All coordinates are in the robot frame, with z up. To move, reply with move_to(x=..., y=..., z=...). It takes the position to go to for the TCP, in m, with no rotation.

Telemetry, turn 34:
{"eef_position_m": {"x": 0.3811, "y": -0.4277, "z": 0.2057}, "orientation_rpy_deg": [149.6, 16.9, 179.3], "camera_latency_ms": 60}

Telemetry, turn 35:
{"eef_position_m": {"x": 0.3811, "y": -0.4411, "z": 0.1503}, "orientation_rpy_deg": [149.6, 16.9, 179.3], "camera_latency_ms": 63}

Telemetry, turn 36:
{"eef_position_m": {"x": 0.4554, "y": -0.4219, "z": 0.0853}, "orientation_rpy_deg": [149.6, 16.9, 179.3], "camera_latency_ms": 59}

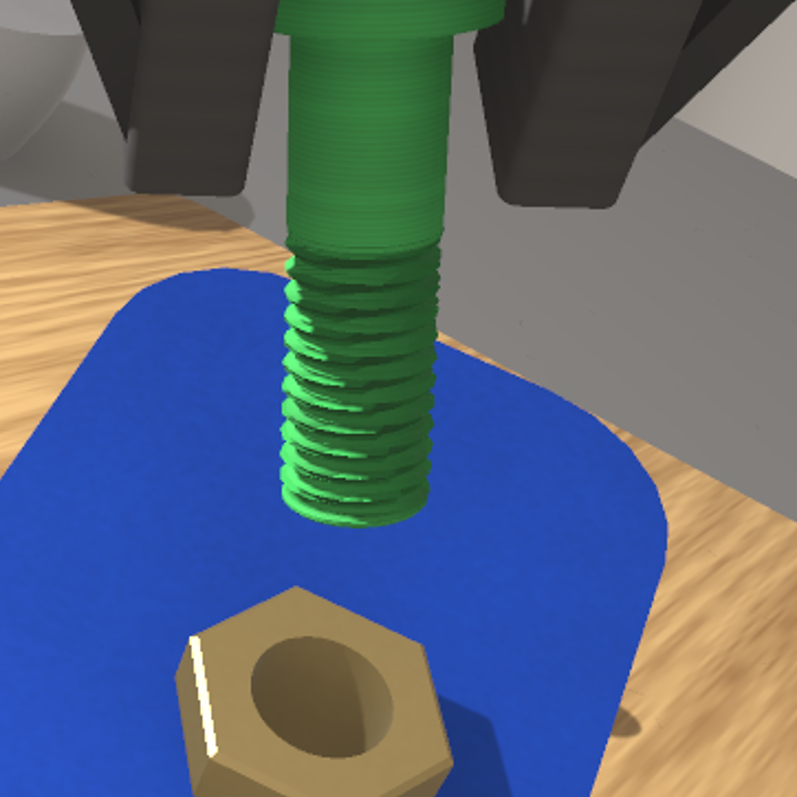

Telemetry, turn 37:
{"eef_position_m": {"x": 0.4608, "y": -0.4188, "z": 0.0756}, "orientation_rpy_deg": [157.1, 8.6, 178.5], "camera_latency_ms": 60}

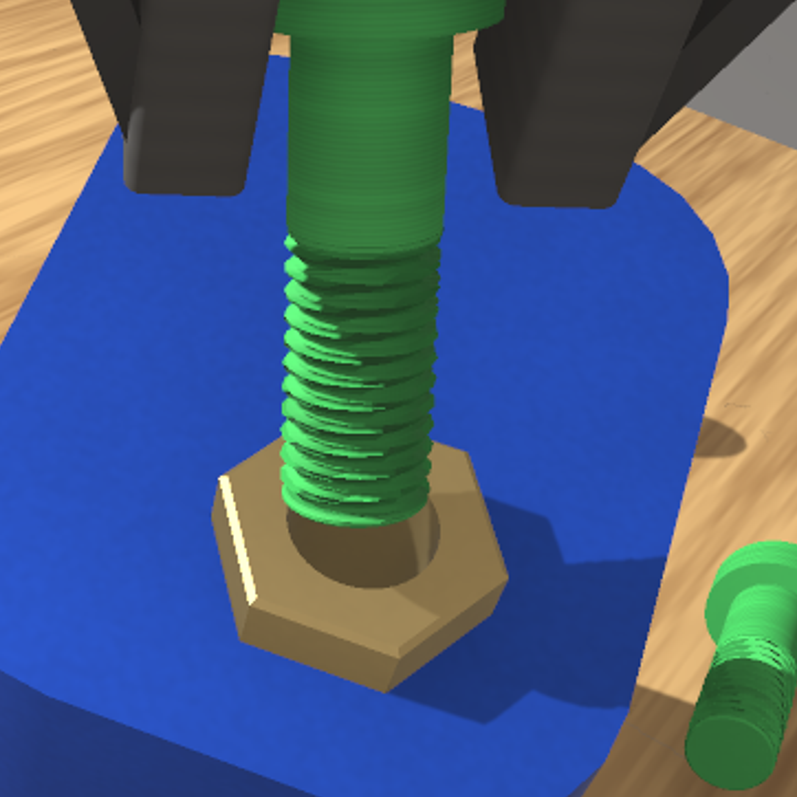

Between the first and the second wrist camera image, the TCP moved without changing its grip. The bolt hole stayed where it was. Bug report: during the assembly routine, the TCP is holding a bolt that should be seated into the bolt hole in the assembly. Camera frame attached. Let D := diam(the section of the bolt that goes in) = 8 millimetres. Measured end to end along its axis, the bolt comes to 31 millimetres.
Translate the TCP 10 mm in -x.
move_to(x=0.4508, y=-0.4188, z=0.0756)
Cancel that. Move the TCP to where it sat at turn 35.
move_to(x=0.3811, y=-0.4411, z=0.1503)
